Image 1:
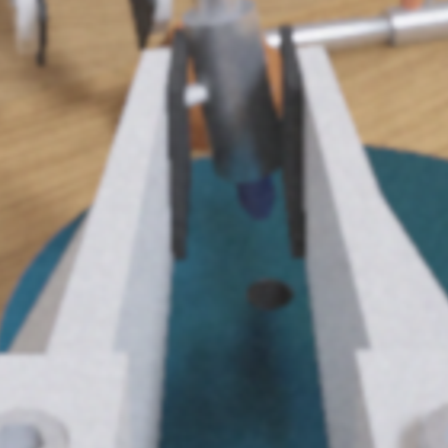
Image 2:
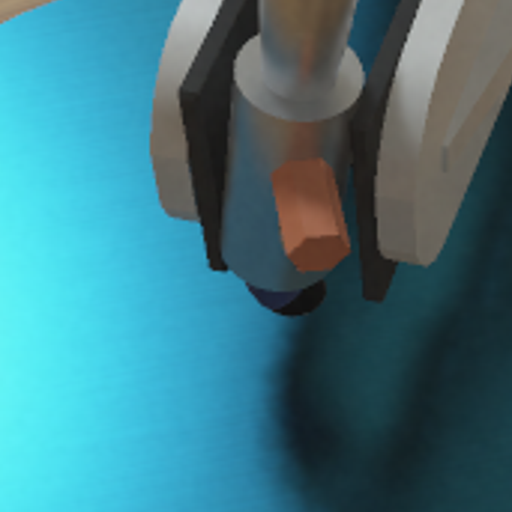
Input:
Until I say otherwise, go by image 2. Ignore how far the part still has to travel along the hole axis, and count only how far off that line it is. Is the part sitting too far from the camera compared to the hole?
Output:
No
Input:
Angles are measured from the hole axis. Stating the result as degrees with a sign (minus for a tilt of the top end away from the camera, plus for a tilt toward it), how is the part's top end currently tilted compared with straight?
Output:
+4.8°
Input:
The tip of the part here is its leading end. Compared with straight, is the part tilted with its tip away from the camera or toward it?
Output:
It's tilted with its tip away from the camera.
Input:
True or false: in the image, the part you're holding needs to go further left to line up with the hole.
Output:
False
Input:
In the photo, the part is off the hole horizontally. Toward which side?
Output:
The left side
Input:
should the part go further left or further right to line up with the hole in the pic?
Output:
further right
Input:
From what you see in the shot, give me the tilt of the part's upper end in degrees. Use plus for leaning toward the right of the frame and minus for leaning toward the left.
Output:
8.7°
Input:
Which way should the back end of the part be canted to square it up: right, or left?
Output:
It should be canted left.
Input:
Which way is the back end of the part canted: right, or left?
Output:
It's canted right.
